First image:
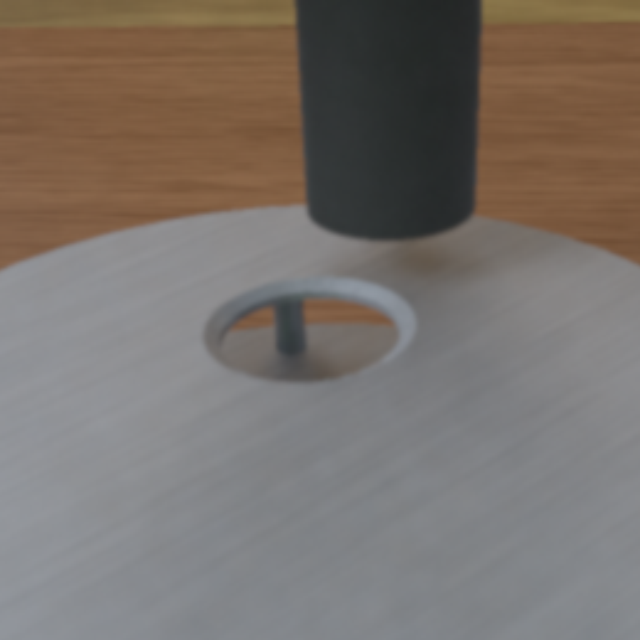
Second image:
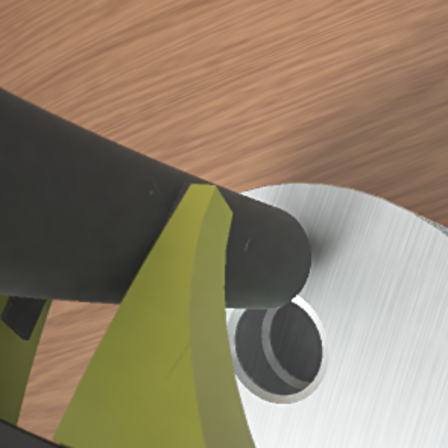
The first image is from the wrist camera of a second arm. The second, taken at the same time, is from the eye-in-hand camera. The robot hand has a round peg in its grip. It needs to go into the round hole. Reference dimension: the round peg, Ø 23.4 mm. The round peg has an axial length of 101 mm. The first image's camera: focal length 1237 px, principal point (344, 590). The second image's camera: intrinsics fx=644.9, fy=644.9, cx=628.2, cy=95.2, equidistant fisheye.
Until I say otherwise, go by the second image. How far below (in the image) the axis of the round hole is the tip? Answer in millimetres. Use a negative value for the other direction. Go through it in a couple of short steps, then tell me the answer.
Tip at (265, 257), round hole at (275, 346)
Gap along the axis ≈ 8.2 mm
Pushed straight in, it lands at (280, 258)
Its miss has a component of 87.7 px up in the image
Scale that way ≈ 4.22 px/mm
Offset = 87.7 / 4.22 = 20.8 mm
Answer: -20.8

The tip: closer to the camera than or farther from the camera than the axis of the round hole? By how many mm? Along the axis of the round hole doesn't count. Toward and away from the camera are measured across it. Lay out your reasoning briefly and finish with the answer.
The second image: tip at (265, 257), round hole at (275, 346)
The first image: tip at (391, 205), round hole at (309, 326)
Let g be the gap along the axis, d the offset away from the second image's camera, and s the offset downward in the second image
s ≈ -20.8 mm
In the second image it looks -2.4 mm out along the axis: 0.44 g + 0.89 d + 0.13 s = -2.4
In the first image it looks 15.4 mm out along the axis: 0.88 g + 0.21 d - 0.43 s = 15.4
Solving: g = 8.2 mm, d = -3.7 mm
Answer: 3.7 mm closer
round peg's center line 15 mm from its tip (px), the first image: (389, 94)
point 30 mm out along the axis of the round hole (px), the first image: (290, 95)
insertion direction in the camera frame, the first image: [0.05, 0.75, 0.65]
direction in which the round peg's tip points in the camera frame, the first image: [0.04, 0.77, 0.64]
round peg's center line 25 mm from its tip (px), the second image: (211, 246)
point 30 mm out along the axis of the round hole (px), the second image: (212, 358)
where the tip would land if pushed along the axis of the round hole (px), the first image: (392, 261)

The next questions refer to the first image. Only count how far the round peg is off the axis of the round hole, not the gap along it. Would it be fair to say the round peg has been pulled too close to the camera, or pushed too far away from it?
pushed
